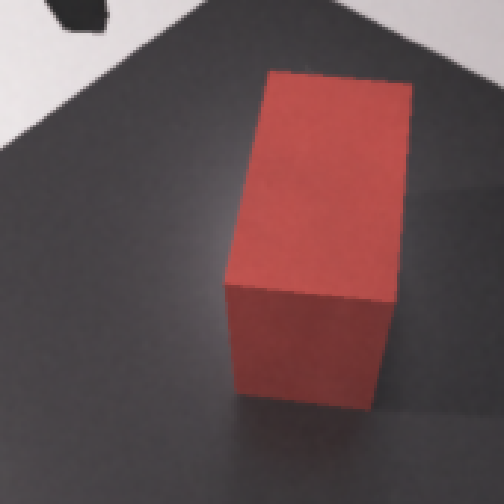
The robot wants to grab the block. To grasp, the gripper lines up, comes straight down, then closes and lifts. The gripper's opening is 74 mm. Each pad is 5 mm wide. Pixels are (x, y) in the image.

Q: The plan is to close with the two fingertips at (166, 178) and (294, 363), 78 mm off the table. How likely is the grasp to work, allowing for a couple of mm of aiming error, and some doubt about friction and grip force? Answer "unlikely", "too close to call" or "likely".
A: unlikely
